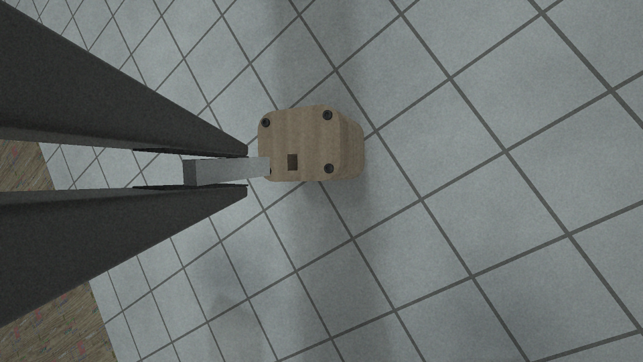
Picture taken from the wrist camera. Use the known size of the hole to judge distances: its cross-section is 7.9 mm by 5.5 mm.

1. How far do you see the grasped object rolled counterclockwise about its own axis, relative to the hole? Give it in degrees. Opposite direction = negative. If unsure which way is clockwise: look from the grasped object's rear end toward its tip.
-3
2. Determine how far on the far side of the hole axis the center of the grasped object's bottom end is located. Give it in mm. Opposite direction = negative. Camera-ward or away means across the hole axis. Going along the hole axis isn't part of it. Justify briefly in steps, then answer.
Tip at [264, 166], hole at [292, 162]
Gap along the axis ≈ 20.2 mm
Pushed straight in, it lands at [288, 167]
Its miss has a component of 3.4 px to the far side
Scale that way ≈ 1.82 px/mm
Offset = 3.4 / 1.82 = 1.9 mm
Answer: 1.9
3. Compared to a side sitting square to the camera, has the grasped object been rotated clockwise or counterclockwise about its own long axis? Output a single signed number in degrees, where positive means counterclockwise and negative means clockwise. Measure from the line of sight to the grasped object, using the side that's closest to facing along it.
-5
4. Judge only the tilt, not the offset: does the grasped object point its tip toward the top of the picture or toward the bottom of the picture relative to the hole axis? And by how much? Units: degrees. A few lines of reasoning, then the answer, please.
Tip at [264, 166]
30 mm back along its center line: [209, 171]
If it were straight, that would be at [209, 163]
The difference has a component of 7.9 px toward the bottom of the picture
At about 3.13 px/mm, that's 7.9 / 3.13 = 2.5 mm
Its rear end leans asin(2.5 / 30) = 5° that way, so its tip points toward the top of the picture
Answer: 5 degrees up
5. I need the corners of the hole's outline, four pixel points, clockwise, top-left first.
[287, 154], [297, 153], [297, 170], [287, 170]
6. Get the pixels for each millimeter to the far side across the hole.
1.8
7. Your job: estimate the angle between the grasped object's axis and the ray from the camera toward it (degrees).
35
